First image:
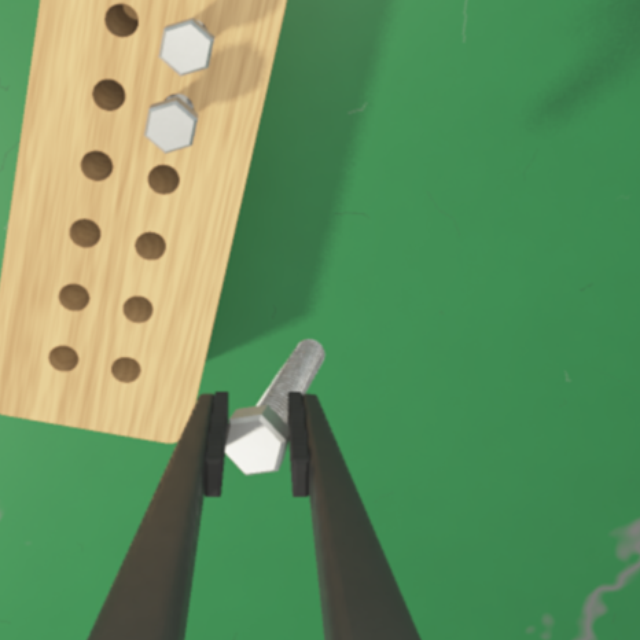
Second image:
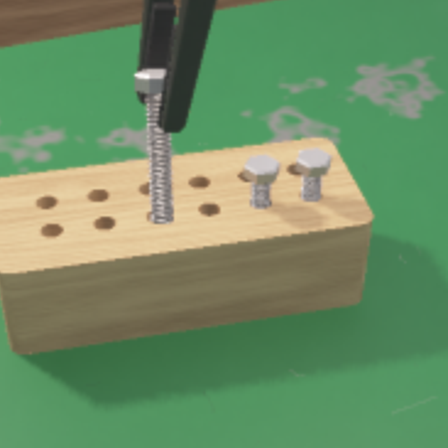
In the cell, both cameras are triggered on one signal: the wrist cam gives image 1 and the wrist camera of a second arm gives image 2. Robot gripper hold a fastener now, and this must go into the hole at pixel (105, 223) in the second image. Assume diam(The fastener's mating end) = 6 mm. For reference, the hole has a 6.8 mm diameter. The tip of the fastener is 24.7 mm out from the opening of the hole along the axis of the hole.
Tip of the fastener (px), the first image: (310, 352)
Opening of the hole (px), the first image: (138, 309)
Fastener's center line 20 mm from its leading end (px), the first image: (282, 399)
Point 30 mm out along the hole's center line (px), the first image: (115, 386)
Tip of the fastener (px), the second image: (162, 221)
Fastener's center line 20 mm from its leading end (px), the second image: (159, 141)
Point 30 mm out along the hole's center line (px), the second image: (96, 133)
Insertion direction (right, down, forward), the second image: [0.01, 0.73, 0.68]
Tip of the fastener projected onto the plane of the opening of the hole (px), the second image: (165, 295)
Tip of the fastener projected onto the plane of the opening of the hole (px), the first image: (305, 294)

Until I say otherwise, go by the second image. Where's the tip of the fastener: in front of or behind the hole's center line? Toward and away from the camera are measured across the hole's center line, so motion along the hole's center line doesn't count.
In front

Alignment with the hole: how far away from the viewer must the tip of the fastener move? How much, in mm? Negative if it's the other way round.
+34

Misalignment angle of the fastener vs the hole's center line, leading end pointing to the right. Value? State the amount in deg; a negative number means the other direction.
-1

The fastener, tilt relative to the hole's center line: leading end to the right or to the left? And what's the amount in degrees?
Left, 1°

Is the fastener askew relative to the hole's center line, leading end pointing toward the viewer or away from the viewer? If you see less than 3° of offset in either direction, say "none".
Toward
